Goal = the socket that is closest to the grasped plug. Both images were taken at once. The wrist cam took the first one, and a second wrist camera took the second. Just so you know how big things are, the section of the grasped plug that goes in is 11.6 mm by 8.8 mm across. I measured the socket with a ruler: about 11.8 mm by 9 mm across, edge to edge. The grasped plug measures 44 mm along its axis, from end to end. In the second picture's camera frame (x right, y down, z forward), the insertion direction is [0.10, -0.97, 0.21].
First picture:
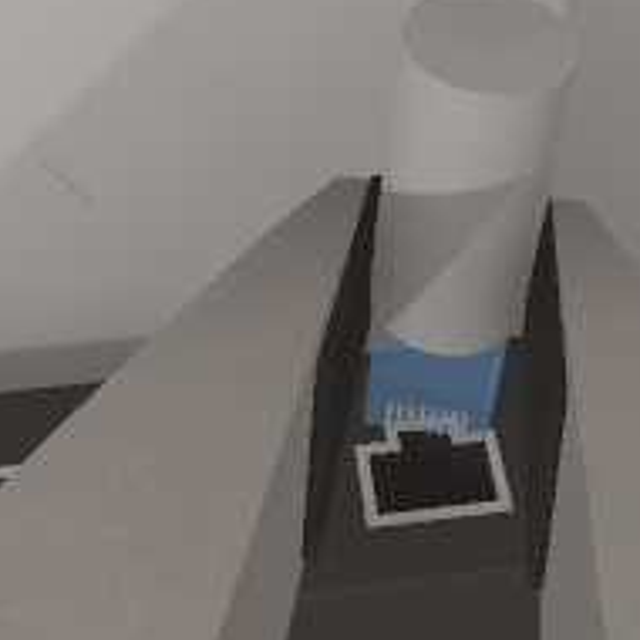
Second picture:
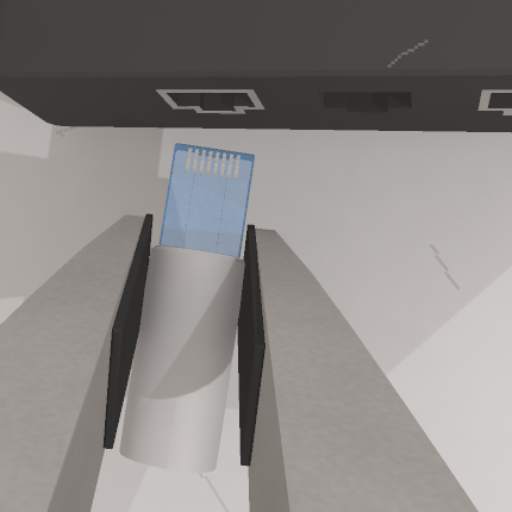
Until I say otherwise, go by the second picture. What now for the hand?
Swing the grasped plug's tail end 4 degrees to the right and 4 degrees toward the viewer, pivoting on its tip. Roll it 15 degrees anticlockwise, as seen from its tail end. Move the grasped plug 1 mm to the left and 3 mm toward the viewer. Then slide it straight in.
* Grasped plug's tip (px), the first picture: [426, 405]
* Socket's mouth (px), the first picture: [432, 477]
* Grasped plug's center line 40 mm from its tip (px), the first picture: [483, 83]
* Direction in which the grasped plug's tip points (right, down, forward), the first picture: [-0.09, 0.77, 0.63]
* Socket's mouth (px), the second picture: [211, 99]
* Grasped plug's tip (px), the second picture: [214, 152]
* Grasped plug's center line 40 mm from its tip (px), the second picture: [172, 428]
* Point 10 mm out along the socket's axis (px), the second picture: [205, 166]
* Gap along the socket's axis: 7 mm
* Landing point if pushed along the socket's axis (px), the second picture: [218, 106]
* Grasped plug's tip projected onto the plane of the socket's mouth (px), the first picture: [424, 446]
